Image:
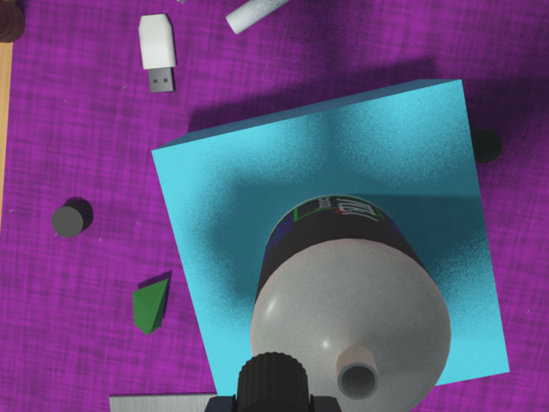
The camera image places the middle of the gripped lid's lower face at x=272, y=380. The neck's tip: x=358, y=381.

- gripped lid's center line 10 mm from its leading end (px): x=272, y=409
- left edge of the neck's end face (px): x=337, y=382
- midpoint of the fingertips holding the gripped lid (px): x=273, y=402
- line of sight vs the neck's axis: 29°
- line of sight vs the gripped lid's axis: 39°
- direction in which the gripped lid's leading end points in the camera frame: [0.00, -0.39, 0.92]
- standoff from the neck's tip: 5.3 mm
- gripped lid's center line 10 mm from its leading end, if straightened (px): x=271, y=402
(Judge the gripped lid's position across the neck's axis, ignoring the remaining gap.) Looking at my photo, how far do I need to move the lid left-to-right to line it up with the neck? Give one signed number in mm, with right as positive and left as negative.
+21.0 mm
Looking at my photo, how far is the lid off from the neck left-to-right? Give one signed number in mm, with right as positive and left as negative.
-21.0 mm
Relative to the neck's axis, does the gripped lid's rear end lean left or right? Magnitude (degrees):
right, 2°
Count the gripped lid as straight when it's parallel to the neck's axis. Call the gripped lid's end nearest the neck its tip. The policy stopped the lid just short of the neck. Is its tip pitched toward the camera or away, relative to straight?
Its tip is pitched toward the camera.
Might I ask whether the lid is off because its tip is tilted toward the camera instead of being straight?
Yes
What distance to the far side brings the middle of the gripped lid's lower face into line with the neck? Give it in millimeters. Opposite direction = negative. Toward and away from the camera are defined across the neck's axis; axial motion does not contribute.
4.1
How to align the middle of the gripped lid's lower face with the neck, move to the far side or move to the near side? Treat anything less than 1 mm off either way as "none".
far side
